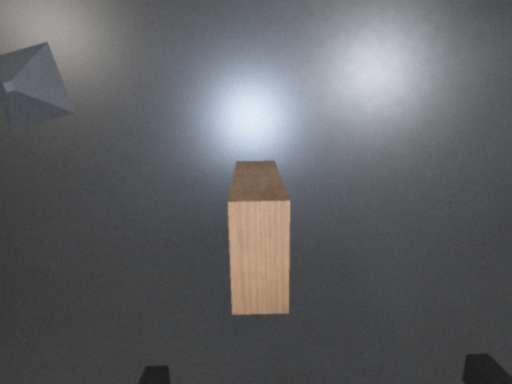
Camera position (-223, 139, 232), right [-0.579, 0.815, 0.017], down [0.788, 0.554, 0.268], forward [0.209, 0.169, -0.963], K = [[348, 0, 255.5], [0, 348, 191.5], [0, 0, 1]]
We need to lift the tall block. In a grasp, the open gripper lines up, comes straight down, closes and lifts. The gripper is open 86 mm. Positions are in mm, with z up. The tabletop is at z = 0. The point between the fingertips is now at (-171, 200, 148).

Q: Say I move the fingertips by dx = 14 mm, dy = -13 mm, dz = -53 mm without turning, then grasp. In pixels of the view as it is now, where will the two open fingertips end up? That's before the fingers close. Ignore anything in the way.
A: (153, 291) and (349, 284)

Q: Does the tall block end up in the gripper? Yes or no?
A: No
